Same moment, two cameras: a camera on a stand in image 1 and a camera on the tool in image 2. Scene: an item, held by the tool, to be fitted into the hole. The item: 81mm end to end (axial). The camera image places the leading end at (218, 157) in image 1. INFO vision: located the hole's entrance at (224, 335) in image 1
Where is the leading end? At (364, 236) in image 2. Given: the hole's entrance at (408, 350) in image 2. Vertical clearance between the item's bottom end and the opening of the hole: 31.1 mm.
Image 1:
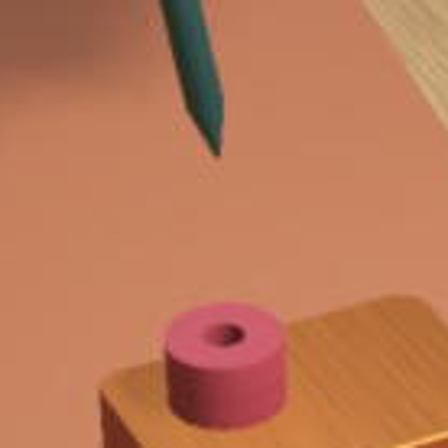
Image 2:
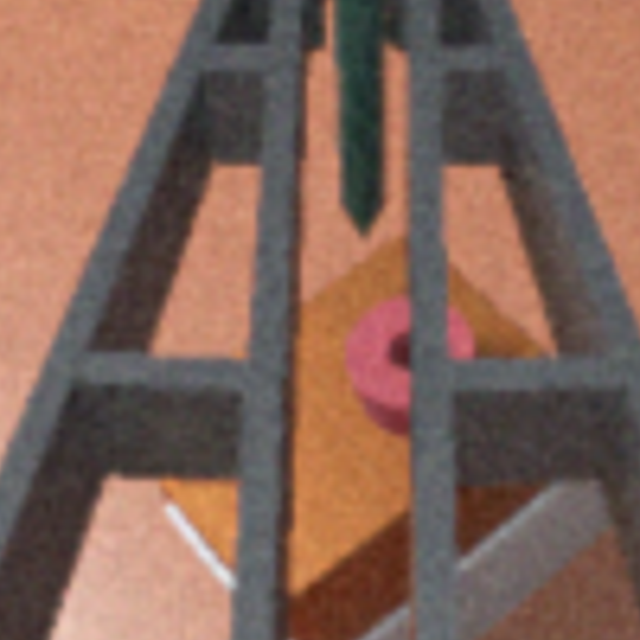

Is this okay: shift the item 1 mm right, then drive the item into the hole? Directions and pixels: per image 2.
Not yet. Tilt the item's upper end 10° left and 3° to the far side, pivoting on its leading end. Then make that move, and guide it straight in.
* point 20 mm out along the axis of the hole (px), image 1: (217, 221)
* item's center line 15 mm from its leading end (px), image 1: (195, 66)
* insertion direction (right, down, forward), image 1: [0.07, 0.88, 0.47]
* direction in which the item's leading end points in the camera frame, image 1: [0.23, 0.88, 0.41]
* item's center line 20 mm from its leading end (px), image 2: (362, 145)
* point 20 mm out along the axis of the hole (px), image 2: (383, 280)
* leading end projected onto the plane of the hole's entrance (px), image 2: (404, 350)
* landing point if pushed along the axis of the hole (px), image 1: (227, 335)
